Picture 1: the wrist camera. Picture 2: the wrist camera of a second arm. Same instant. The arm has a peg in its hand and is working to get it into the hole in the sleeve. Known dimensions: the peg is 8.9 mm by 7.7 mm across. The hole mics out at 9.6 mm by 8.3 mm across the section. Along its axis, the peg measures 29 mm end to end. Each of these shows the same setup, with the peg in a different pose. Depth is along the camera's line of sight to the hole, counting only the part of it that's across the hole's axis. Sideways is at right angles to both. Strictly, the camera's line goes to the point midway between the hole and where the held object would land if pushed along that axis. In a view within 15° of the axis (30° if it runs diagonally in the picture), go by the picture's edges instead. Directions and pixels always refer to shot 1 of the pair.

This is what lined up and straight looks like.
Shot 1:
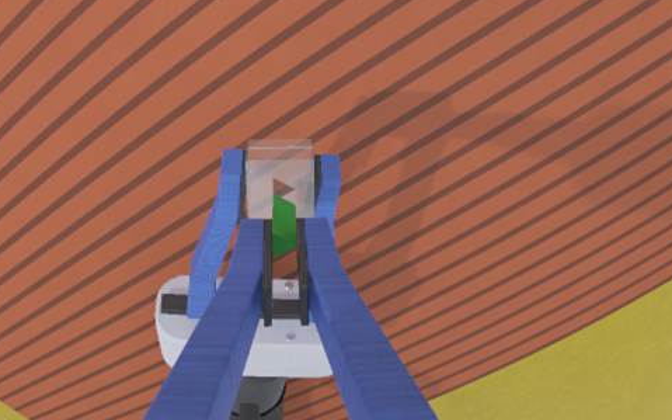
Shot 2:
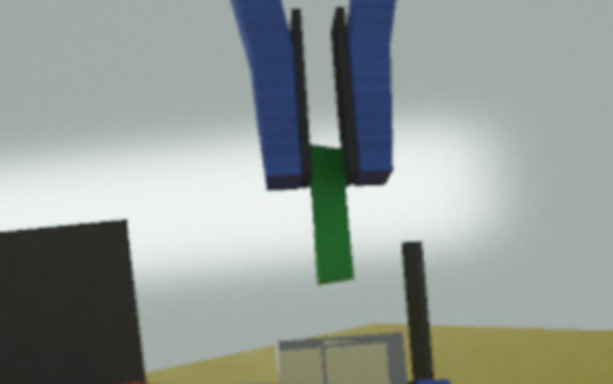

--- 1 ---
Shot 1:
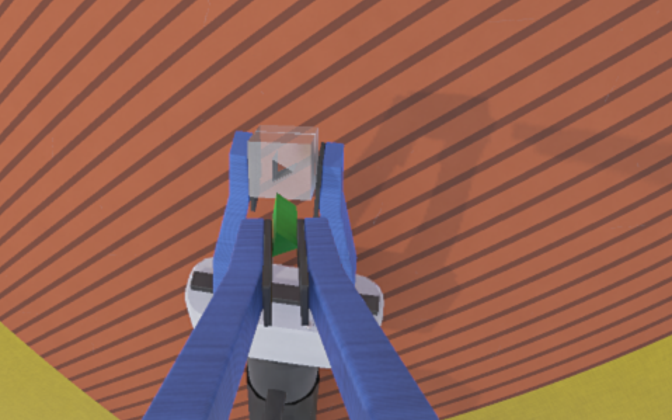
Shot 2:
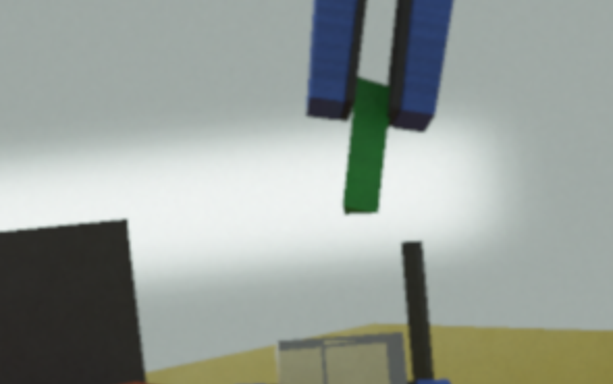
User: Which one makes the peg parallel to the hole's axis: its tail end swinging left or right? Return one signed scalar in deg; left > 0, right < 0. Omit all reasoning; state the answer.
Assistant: 10
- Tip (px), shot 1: [282, 204]
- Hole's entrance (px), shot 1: [279, 171]
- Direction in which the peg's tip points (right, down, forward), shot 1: [-0.03, -0.35, 0.94]

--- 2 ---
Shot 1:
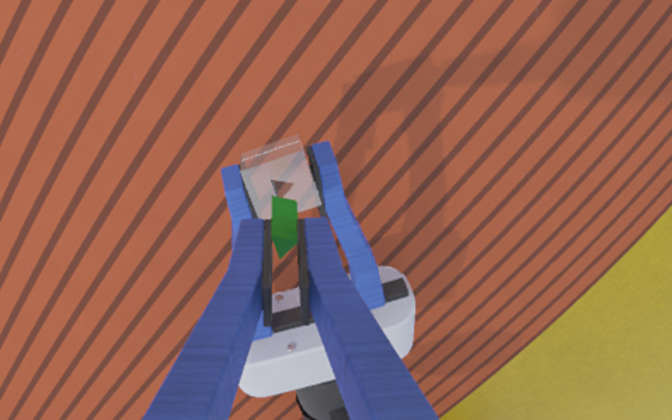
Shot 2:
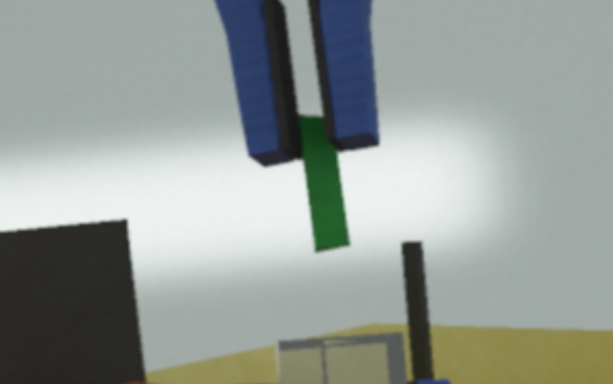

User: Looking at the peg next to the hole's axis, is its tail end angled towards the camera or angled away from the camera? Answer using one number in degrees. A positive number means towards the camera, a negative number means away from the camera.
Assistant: -3

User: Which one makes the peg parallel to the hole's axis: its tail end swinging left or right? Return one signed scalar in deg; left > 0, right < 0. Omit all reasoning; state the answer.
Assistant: -3
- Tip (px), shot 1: [282, 204]
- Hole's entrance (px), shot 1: [281, 188]
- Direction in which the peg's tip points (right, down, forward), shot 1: [-0.03, -0.35, 0.94]

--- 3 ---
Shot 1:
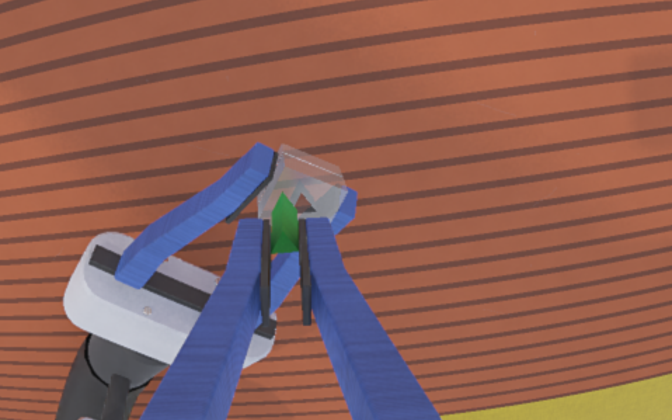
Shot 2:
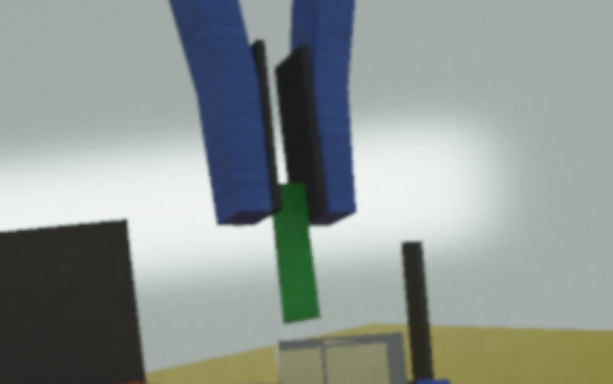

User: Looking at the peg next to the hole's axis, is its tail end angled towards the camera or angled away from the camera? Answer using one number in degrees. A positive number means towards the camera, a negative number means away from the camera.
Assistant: 1

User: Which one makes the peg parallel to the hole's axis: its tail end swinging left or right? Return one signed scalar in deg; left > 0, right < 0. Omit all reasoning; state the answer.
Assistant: -2
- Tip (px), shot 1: [283, 204]
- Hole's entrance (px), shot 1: [302, 206]
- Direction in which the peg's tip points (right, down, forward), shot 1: [-0.03, -0.35, 0.94]
